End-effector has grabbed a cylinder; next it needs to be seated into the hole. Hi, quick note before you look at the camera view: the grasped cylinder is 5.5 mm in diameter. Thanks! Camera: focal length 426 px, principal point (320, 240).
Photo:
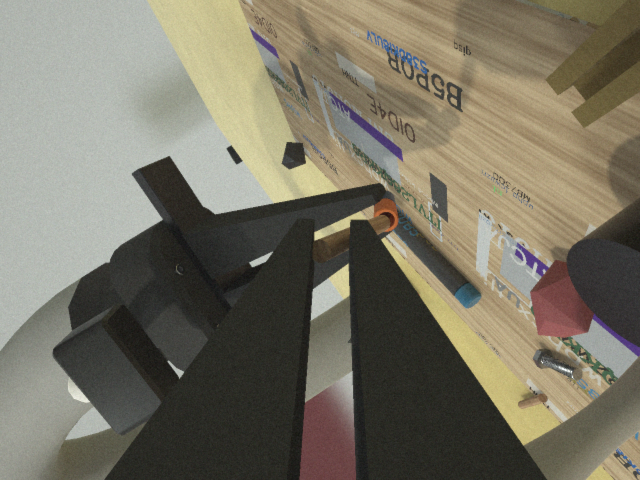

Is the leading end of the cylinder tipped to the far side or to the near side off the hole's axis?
Far side
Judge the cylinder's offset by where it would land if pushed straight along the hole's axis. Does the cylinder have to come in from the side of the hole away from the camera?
No
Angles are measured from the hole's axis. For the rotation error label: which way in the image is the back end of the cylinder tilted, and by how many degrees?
Left, 17°
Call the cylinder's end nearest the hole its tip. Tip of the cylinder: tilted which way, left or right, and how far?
17° to the right
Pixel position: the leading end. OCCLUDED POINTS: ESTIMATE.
(382, 223)
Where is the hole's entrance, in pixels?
(386, 220)
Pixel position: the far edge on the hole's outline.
(386, 228)
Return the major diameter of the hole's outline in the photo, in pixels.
18
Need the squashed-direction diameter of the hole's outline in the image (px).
17
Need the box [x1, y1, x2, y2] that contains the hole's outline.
[377, 211, 394, 228]
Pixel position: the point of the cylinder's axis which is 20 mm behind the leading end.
(362, 232)
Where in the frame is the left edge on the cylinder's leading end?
(374, 223)
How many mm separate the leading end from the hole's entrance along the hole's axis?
12 mm
